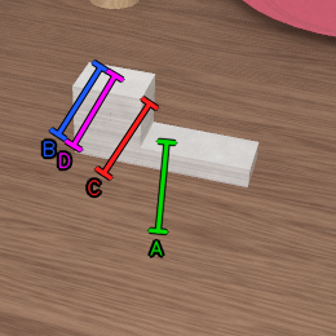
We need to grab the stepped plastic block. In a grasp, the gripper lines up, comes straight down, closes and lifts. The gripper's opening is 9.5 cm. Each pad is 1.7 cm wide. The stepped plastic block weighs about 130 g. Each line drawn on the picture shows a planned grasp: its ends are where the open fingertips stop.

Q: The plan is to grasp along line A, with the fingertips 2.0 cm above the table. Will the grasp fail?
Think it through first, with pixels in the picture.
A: Open fingertips: (158, 231) and (166, 142)
Way in: clear.
Between the pads: nothing. They close 0.4 cm short of it.
Answer: Yes
